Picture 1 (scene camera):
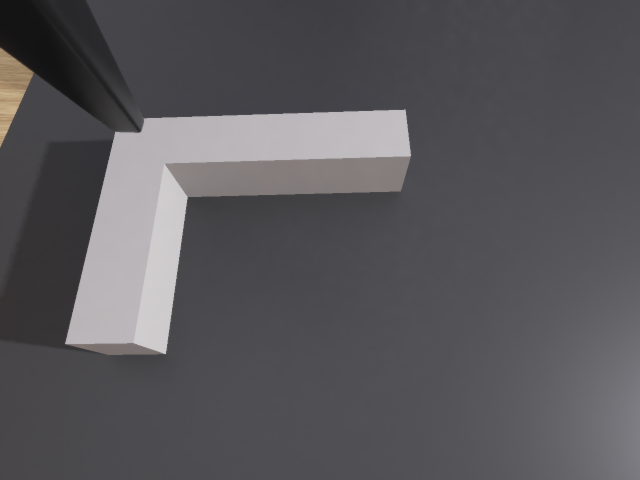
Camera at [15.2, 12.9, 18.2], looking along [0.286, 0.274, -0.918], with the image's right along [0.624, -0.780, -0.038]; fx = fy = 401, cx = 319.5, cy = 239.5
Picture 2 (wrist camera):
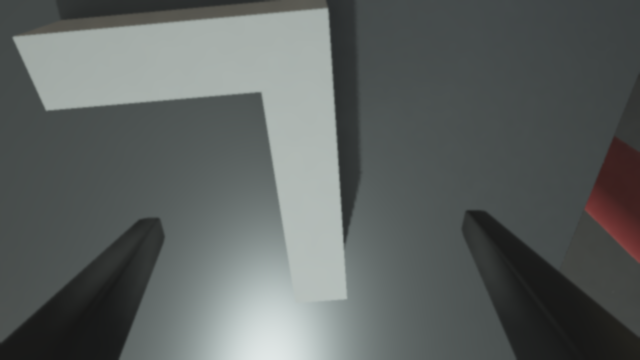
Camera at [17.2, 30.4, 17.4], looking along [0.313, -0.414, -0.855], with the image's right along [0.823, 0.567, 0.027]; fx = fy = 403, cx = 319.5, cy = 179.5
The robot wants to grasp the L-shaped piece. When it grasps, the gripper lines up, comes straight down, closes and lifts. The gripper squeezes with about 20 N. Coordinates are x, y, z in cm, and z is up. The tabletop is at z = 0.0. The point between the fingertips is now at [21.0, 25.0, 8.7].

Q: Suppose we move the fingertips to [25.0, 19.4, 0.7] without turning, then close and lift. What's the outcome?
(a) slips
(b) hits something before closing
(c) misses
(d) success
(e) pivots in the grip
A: d

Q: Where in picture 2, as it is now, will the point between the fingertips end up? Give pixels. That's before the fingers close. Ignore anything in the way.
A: [314, 234]

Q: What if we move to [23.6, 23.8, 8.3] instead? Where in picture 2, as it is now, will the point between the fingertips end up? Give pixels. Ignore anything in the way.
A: [360, 277]

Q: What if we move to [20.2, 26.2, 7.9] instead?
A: [312, 161]
